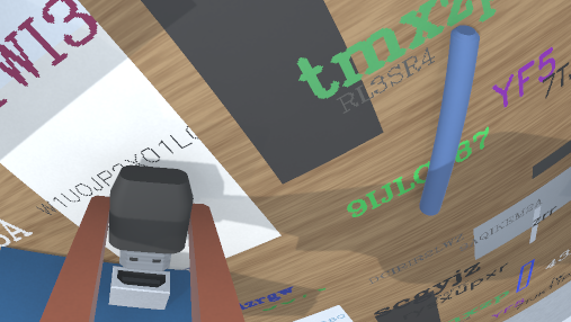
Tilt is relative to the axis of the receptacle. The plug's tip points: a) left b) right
b
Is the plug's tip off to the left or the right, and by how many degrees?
The right, 4.2°
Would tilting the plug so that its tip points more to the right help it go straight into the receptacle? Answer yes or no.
no
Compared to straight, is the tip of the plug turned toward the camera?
Yes
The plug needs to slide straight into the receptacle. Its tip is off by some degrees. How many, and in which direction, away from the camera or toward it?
10.4 degrees, toward the camera.
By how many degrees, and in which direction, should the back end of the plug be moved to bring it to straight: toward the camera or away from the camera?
10.4°, toward the camera
